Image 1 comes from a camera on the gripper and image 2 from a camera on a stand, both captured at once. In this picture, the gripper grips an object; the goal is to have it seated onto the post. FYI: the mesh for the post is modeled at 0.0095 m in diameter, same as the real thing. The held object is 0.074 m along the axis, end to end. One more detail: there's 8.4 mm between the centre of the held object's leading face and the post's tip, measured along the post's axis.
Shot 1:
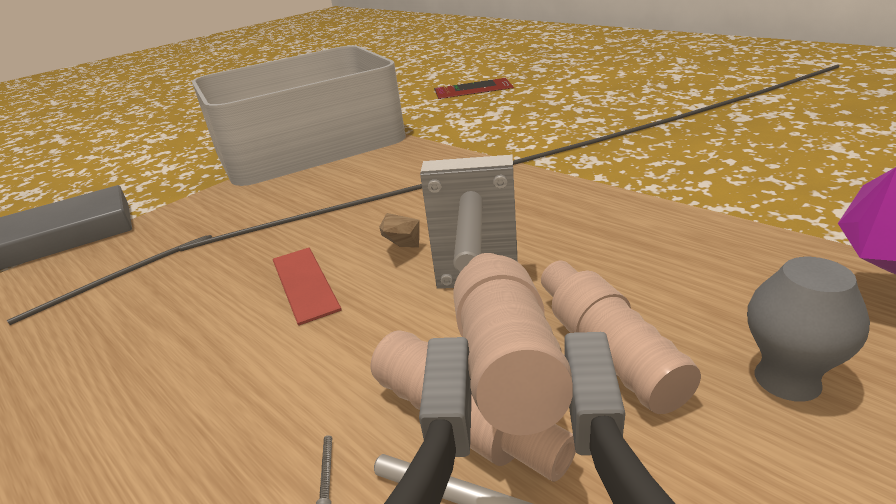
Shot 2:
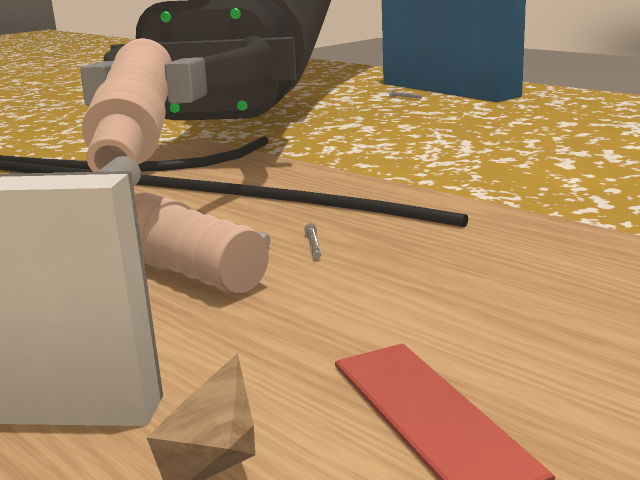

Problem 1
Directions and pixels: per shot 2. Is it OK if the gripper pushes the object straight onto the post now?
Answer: No. Tilt the object's rear end 8 deg to the right and 14 deg toward the bottom of the picture, pivoting on its leading end. Move the object 7.2 mm to the right and 0.9 mm toward the bottom of the picture. Then slide it straight on.
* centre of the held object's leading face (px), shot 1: (487, 273)
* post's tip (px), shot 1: (466, 264)
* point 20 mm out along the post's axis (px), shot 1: (464, 298)
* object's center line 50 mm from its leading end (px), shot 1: (508, 340)
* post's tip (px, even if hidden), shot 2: (125, 171)
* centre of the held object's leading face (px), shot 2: (111, 160)
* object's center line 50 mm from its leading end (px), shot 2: (135, 91)
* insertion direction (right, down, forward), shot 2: [-0.10, 0.36, -0.93]
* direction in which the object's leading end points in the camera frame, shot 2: [0.04, 0.57, -0.82]
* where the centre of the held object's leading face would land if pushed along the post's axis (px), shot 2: (101, 167)
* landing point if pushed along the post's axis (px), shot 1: (487, 259)
